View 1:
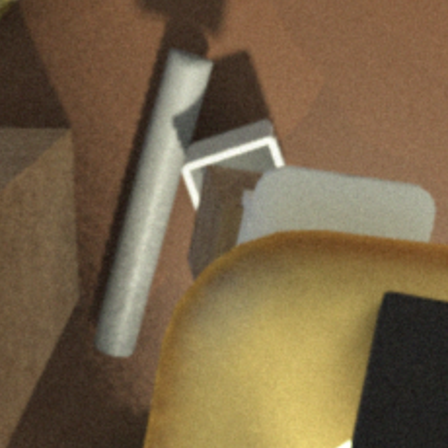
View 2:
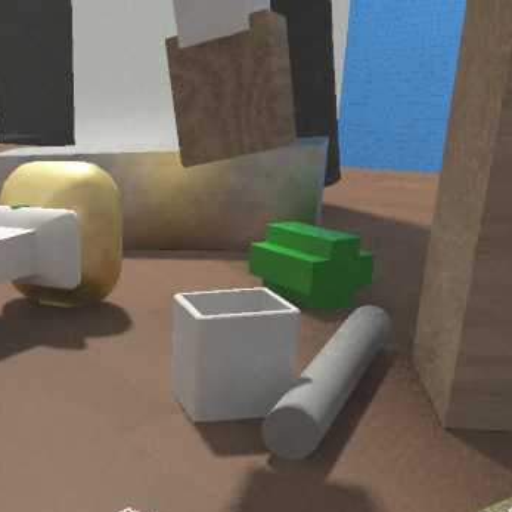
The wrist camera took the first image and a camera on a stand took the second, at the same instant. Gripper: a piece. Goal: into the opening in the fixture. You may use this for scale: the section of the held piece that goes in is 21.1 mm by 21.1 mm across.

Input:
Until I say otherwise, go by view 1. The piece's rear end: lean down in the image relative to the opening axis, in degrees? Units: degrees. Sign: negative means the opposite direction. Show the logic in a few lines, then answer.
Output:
Tip at (244, 217)
50 mm back along its center line: (301, 327)
If it were straight, that would be at (246, 307)
The difference has a component of 23.4 px down in the image
At about 5.94 px/mm, that's 23.4 / 5.94 = 3.9 mm
Its rear end leans asin(3.9 / 50) = 4° that way, so its tip points up in the image
Answer: 4
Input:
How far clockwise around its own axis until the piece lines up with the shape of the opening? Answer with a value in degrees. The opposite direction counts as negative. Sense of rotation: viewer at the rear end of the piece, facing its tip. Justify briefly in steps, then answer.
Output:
Across its tip, its midline runs from (198, 210) to (289, 223)
Matched to the opening, that would run from (200, 234) to (288, 200)
So it's rolled about 30° clockwise
Answer: -30
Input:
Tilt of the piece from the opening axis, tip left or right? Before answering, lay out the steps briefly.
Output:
Tip at (244, 217)
50 mm back along its center line: (301, 327)
If it were straight, that would be at (246, 307)
The difference has a component of 55.0 px right
At about 6.52 px/mm, that's 55.0 / 6.52 = 8.4 mm
Its rear end leans asin(8.4 / 50) = 10° that way, so its tip points left
Answer: left
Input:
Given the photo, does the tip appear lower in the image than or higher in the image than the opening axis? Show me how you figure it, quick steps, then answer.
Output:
Tip at (244, 217), opening at (242, 195)
Gap along the axis ≈ 34.8 mm
Pushed straight in, it lands at (243, 179)
Its miss has a component of 16.7 px up in the image
Scale that way ≈ 3.84 px/mm
Offset = 16.7 / 3.84 = 4.3 mm
Answer: higher
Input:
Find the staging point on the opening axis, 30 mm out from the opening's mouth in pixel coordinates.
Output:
(242, 230)
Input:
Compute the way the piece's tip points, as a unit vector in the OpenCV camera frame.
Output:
[-0.26, -0.23, 0.94]
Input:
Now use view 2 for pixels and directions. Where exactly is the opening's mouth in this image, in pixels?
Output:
(233, 301)
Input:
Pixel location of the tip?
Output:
(240, 155)
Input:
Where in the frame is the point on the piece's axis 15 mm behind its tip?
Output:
(232, 85)
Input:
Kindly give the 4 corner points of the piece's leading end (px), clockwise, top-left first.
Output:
(184, 167), (208, 161), (294, 143), (277, 148)
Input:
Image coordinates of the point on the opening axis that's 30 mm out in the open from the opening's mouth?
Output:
(241, 175)
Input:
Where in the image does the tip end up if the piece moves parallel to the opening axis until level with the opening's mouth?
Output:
(231, 306)
